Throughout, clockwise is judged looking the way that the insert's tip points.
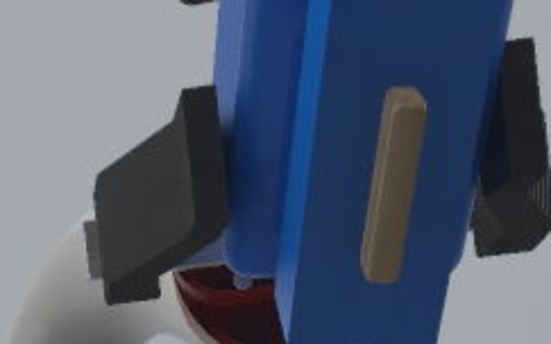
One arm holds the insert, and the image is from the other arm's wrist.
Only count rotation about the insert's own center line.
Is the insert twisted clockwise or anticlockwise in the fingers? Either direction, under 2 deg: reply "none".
Anticlockwise
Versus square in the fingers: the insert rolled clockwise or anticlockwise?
Anticlockwise
